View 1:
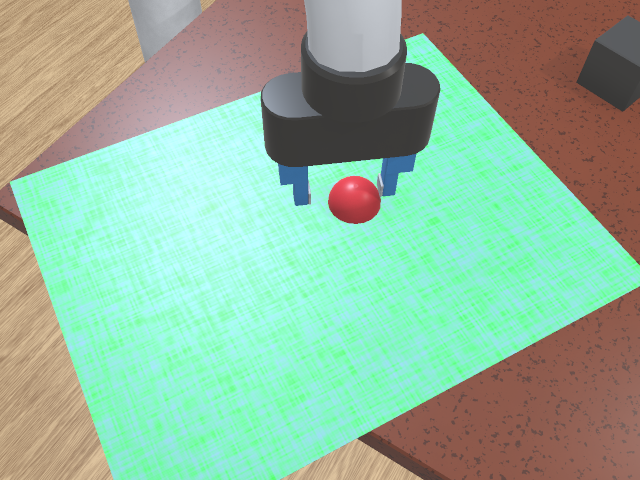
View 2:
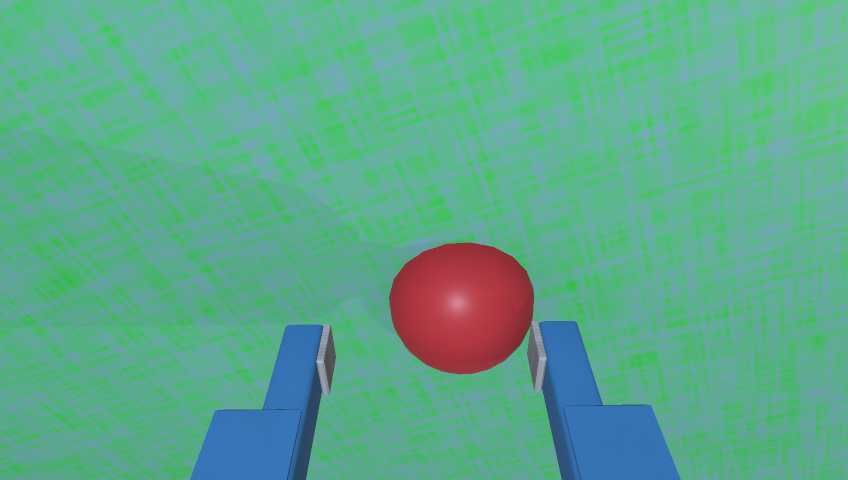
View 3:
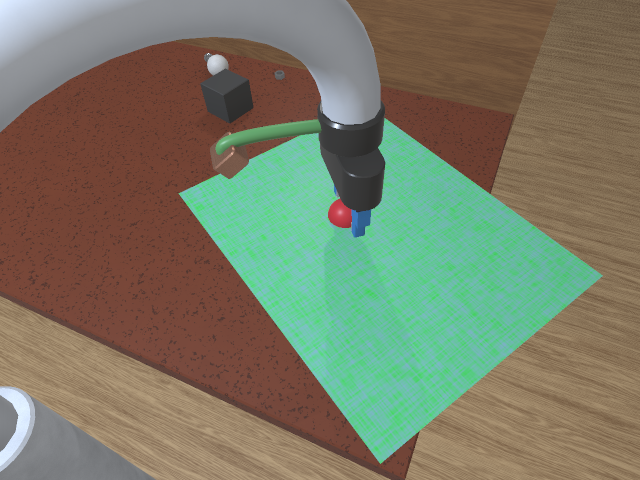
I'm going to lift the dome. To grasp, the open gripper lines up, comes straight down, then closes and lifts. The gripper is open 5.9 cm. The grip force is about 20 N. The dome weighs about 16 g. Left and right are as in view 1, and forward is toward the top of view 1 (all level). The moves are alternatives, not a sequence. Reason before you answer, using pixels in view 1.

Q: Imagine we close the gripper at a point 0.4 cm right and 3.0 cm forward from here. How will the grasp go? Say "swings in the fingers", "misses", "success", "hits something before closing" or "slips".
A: Open fingertips: [314, 170] and [381, 163]
Their height above the table: 1.6 cm
Way in: clear.
Between the pads: nothing. They close 0.4 cm to the side of it.
Answer: misses

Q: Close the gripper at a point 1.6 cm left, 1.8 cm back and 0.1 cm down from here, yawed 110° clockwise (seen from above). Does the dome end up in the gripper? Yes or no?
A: Open fingertips: [318, 241] and [332, 185]
Their height above the table: 1.4 cm
Way in: a finger hits the dome at [339, 183].
Answer: No

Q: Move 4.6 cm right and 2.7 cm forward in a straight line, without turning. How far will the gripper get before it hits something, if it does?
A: Path of the gripper's tip: [344, 194] to [395, 170]
Height above the table: 1.5 cm to 1.5 cm
After 2.5 cm, a finger hits the dome at [335, 191].
Answer: About 2.5 cm
